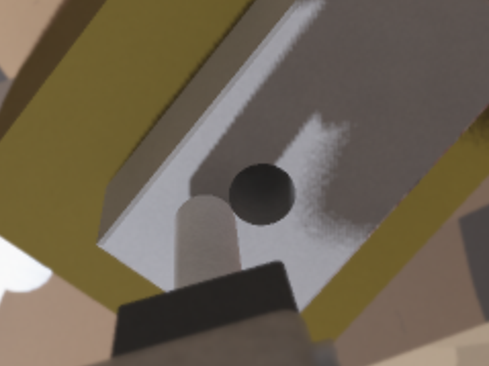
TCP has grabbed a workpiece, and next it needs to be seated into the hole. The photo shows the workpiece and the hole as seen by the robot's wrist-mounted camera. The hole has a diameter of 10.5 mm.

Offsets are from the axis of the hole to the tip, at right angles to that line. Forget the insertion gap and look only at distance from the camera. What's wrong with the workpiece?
Too far from the camera.

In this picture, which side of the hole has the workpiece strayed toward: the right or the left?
It has strayed toward the left.

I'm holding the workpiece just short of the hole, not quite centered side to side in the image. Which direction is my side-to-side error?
Leftward.
